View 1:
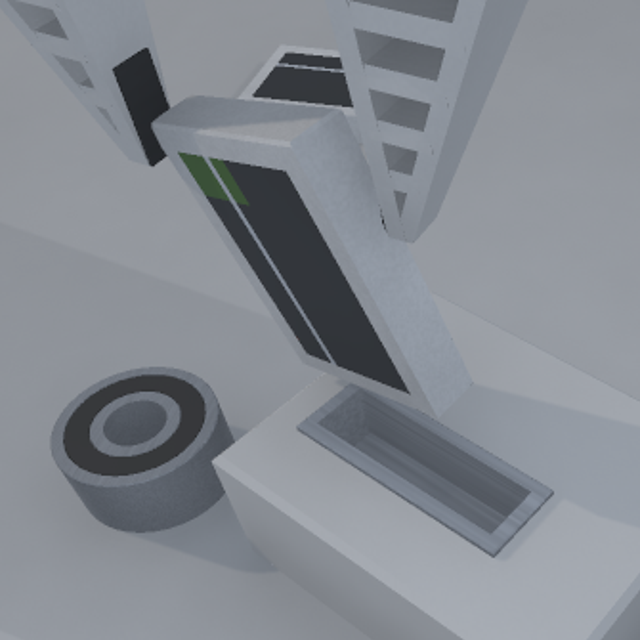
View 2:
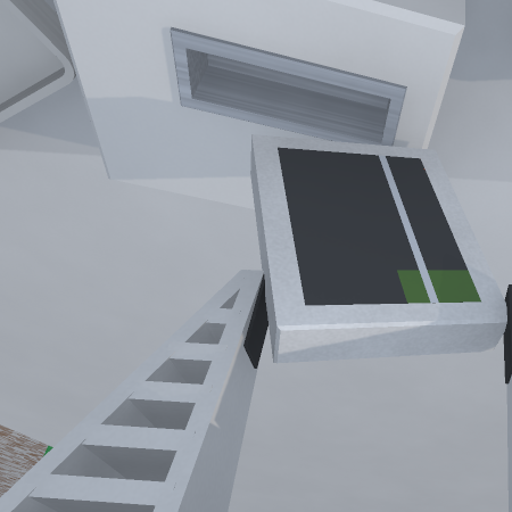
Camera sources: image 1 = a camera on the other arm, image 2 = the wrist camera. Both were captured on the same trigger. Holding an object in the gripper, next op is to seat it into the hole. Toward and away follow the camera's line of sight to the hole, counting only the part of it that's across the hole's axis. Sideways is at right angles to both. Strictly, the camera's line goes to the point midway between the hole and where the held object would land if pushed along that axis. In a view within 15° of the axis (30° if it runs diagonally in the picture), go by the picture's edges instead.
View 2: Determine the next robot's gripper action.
Swing the object's rear end 16° left and 9° to the far side, pivoting on its leading end. Twist it 2° counterclockwise, as seen from its rear end. Shift the object 16.5 mm left and 5.1 mm to the near side. Then push it straight in.
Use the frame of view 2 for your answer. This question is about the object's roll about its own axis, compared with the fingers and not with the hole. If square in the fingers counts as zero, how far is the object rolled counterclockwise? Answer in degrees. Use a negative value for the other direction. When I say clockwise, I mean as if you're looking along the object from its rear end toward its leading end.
-14
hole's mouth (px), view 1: (421, 456)
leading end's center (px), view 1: (384, 374)
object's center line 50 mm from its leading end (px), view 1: (260, 159)
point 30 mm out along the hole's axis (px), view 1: (403, 351)
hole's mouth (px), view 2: (290, 98)
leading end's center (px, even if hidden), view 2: (345, 160)
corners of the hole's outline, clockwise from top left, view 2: (185, 47), (391, 98), (381, 143), (191, 98)
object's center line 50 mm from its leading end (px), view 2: (389, 310)
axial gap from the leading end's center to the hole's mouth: 8.8 mm
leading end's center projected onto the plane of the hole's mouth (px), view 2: (349, 138)
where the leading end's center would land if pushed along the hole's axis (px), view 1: (389, 402)
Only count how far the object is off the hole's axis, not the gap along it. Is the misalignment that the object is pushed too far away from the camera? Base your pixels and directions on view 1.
Yes
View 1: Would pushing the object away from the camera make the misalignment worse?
Yes
